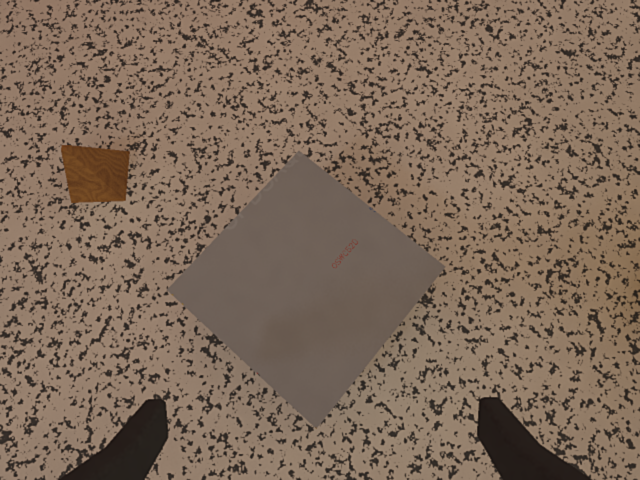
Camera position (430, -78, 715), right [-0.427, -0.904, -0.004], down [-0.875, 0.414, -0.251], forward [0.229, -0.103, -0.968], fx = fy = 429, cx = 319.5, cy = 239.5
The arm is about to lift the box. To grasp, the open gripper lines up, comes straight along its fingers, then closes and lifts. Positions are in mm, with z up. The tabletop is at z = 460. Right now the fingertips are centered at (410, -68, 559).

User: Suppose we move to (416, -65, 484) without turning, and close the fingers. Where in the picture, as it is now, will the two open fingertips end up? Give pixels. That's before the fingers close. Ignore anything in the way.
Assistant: (208, 388) and (414, 386)

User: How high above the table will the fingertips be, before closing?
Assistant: 24 mm

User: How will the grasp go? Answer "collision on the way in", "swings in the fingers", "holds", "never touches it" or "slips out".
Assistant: slips out

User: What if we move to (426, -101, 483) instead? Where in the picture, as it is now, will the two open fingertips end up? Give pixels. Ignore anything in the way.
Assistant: (266, 339) and (465, 338)

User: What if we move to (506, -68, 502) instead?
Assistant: (141, 222) and (343, 221)

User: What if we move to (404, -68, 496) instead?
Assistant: (217, 411) and (437, 409)

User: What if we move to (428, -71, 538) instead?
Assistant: (177, 364) and (442, 362)

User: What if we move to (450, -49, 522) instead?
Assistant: (123, 337) and (362, 336)

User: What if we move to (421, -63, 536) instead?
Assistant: (166, 388) and (431, 387)

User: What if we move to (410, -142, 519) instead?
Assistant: (354, 330) and (589, 328)
